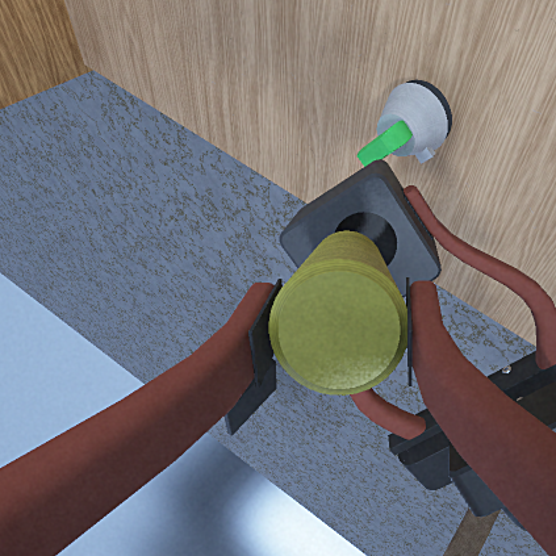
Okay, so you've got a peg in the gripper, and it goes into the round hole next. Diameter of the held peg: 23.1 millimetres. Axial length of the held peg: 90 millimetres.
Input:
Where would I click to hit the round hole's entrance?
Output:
(365, 243)
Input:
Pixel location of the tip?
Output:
(347, 265)
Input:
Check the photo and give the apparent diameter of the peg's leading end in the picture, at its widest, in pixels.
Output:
59
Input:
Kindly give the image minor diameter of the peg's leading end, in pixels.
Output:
58
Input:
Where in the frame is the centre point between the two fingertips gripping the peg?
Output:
(345, 301)
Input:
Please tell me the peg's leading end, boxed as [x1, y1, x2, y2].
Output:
[317, 236, 376, 294]
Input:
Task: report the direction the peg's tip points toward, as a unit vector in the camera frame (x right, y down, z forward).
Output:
[-0.08, -0.18, 0.98]
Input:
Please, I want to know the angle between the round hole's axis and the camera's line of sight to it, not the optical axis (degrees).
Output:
16
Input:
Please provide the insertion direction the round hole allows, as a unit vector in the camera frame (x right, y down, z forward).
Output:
[0.00, -0.38, 0.93]
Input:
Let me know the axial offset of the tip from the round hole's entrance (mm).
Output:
19.2
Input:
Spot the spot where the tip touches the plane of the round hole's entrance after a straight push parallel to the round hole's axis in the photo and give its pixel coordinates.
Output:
(352, 248)
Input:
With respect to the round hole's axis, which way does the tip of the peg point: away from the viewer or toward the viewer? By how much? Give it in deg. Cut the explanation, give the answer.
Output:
12° away
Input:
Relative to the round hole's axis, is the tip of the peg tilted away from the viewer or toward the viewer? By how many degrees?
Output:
12° away
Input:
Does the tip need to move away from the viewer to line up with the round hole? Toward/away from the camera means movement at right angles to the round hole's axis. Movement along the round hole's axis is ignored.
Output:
no
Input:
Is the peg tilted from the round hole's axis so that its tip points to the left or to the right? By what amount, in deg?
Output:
1° left
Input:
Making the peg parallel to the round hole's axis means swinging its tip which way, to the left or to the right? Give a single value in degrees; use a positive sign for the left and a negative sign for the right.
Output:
-1
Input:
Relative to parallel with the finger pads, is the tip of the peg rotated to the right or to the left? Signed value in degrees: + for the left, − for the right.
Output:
+5
